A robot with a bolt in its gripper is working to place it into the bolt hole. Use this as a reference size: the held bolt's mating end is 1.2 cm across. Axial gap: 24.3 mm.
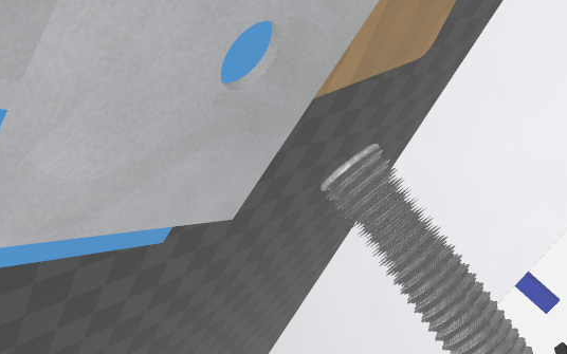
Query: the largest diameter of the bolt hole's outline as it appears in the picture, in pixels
81 px
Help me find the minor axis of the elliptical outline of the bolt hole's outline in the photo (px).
42 px
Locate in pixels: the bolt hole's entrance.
[251, 56]
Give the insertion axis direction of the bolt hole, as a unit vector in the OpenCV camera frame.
[-0.72, -0.68, 0.16]
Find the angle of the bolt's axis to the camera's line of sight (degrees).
84°
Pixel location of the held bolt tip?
[348, 165]
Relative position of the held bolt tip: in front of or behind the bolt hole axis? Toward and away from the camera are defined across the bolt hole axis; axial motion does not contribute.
behind
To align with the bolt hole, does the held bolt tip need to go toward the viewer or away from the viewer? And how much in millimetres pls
toward, 0.9 mm
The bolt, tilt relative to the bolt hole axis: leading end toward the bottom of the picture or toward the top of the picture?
up
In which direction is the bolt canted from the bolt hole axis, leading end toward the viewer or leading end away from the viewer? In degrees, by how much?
toward, 12°
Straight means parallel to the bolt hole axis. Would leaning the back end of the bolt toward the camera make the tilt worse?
No
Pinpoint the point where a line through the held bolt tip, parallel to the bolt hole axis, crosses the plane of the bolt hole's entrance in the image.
[243, 70]
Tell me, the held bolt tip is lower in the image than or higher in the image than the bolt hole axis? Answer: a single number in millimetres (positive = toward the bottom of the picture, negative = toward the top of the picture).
2.5
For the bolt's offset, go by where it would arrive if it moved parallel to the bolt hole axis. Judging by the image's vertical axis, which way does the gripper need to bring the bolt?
Up
